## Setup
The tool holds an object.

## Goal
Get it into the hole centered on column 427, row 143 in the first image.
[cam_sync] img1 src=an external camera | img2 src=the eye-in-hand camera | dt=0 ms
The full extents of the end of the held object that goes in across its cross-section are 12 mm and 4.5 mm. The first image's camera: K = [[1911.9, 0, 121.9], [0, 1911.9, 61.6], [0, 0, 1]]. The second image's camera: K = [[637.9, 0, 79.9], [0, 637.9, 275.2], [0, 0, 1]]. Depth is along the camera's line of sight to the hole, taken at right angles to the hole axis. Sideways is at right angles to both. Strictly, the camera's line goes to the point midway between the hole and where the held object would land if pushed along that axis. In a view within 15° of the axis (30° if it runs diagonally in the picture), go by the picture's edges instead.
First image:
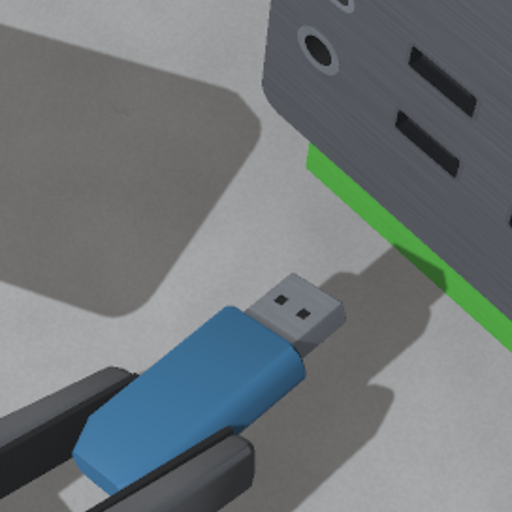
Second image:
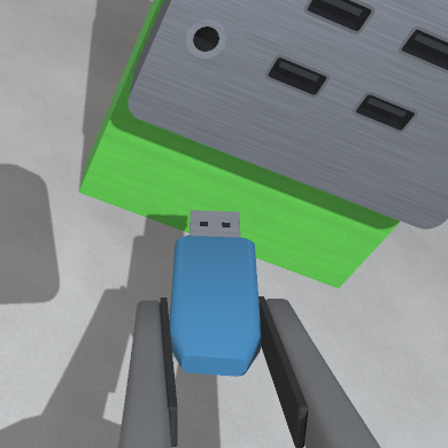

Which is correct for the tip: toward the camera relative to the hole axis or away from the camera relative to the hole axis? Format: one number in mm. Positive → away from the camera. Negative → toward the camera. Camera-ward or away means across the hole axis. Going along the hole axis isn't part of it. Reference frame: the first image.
+34
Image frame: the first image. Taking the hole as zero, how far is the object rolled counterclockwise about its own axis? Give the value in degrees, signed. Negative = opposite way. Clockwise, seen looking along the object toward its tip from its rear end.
+23
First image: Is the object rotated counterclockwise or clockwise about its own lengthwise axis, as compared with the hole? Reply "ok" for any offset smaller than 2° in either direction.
counterclockwise
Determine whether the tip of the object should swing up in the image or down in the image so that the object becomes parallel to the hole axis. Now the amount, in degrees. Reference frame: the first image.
0°
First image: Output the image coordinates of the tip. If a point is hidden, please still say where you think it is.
(320, 296)
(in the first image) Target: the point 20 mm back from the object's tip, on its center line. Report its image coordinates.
(231, 369)
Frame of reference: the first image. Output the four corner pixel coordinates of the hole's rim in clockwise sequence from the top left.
(398, 108), (460, 161), (455, 179), (394, 126)
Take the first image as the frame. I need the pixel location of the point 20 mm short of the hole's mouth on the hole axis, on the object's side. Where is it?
(333, 219)
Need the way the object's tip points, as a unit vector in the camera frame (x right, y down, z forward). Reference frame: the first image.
[0.75, -0.54, 0.39]
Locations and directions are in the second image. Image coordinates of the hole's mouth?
(297, 76)
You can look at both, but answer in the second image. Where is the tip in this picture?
(214, 217)
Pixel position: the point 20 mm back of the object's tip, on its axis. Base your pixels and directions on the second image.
(214, 271)
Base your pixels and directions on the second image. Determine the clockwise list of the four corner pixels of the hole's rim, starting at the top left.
(278, 56), (327, 77), (315, 95), (267, 76)
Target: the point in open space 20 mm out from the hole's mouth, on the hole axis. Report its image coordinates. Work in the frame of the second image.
(306, 119)
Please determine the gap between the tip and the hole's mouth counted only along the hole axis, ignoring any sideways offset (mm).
15 mm
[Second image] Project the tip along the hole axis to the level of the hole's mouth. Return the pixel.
(214, 183)
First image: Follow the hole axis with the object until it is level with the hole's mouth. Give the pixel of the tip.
(383, 243)
